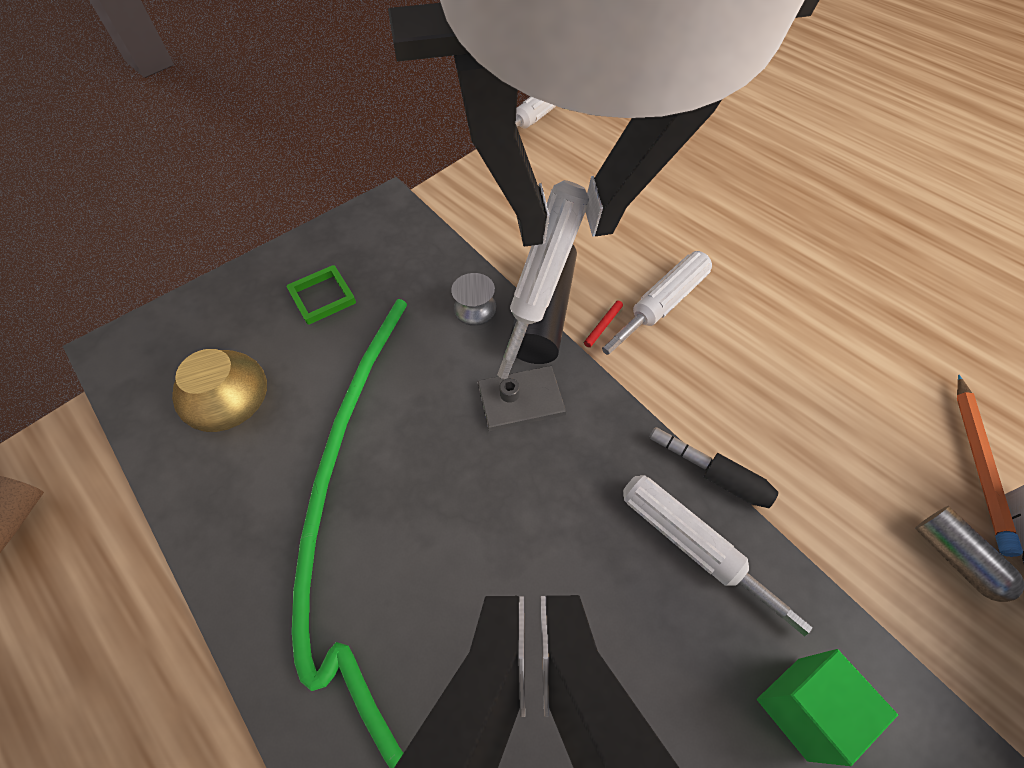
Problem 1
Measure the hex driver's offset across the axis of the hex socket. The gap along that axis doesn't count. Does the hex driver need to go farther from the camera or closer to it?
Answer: Farther from the camera, by 5.8 mm.
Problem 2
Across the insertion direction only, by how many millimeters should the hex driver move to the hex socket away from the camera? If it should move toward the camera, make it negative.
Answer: +5.8 mm
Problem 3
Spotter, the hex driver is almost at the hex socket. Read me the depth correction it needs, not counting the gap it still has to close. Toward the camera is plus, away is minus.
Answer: -5.8 mm
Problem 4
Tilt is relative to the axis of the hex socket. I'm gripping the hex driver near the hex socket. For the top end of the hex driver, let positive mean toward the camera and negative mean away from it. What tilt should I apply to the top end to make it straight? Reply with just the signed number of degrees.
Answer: 28
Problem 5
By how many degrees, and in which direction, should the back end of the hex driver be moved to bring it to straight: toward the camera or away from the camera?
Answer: 28°, toward the camera
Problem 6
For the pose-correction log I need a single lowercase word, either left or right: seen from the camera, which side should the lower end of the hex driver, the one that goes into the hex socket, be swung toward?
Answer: right
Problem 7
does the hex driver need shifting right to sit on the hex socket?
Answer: yes
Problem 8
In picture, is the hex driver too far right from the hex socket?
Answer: No
